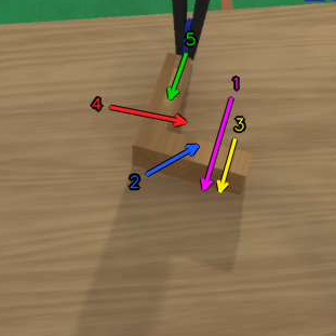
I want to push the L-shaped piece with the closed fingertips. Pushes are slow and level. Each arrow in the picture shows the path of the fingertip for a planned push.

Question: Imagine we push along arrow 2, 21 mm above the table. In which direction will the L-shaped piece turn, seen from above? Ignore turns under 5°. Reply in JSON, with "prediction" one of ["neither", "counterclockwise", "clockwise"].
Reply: {"prediction": "counterclockwise"}
